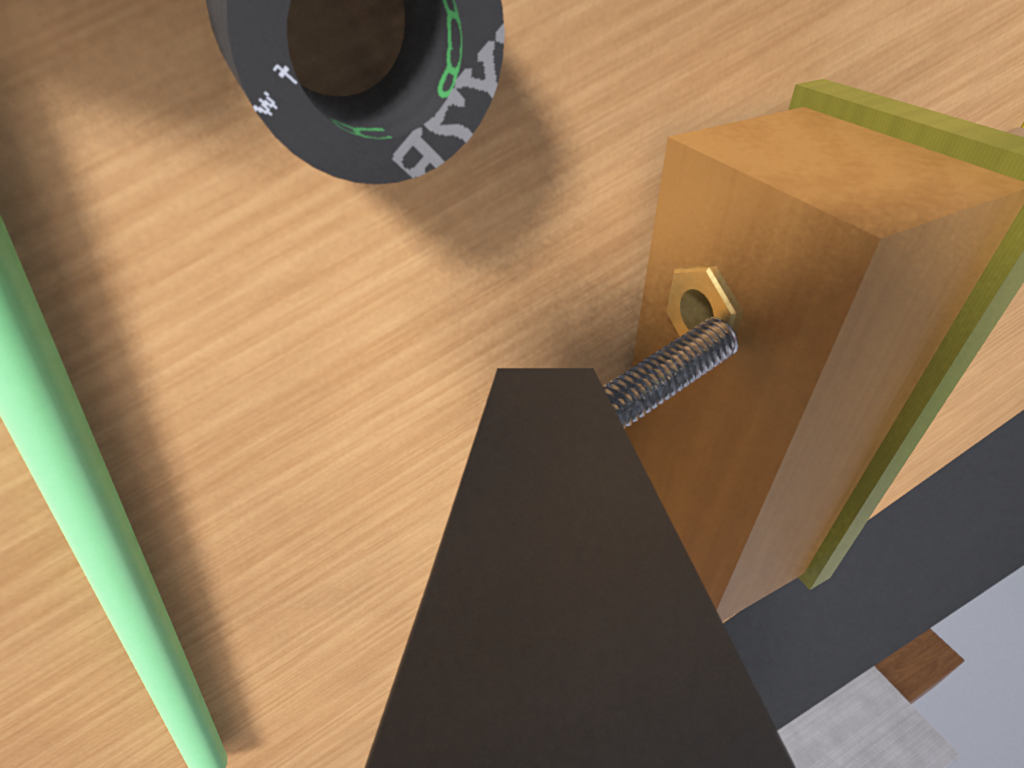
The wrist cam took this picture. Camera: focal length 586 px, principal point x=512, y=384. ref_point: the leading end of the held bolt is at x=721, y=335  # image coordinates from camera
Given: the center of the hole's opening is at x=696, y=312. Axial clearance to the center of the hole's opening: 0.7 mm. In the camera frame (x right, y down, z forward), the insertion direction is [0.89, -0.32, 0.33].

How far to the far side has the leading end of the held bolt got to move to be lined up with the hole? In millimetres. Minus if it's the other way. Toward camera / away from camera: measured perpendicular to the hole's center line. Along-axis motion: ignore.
4.1
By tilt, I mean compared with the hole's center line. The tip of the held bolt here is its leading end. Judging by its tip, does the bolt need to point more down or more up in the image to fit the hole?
down
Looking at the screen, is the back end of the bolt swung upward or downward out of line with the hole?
downward
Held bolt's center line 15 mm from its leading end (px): x=638, y=391
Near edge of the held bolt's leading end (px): x=735, y=331
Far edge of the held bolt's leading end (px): x=708, y=339
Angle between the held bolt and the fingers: 55.4°
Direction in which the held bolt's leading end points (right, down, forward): [0.81, -0.49, 0.32]
